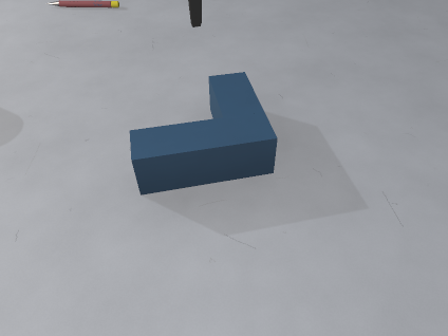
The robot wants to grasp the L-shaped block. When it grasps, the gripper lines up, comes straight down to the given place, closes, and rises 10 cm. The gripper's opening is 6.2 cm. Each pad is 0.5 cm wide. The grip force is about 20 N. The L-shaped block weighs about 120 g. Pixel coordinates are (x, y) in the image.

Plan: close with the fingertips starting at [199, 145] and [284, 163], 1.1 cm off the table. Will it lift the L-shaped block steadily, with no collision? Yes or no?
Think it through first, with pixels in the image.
Way in: a finger hits the L-shaped block at [196, 124].
Answer: No
